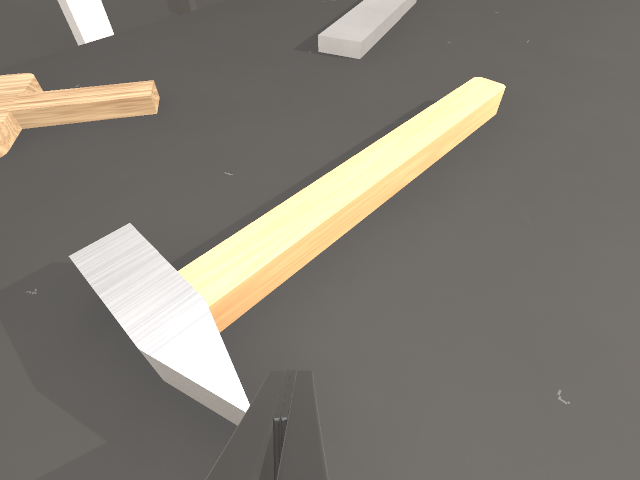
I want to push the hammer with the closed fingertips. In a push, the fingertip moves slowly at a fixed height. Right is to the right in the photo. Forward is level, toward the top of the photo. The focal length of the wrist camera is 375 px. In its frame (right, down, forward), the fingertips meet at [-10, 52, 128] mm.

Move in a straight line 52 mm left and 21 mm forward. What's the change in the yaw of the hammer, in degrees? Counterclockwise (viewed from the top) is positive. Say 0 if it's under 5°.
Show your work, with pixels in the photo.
The push goes from [291, 393] to [156, 338].
In the photo, it goes mostly left.
The center of mass is at [202, 287].
The push's line passes below the center of mass.
Pushing left, below the center of mass, turns it clockwise.
Answer: -34

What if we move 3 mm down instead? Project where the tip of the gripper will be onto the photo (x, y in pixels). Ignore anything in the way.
[292, 396]
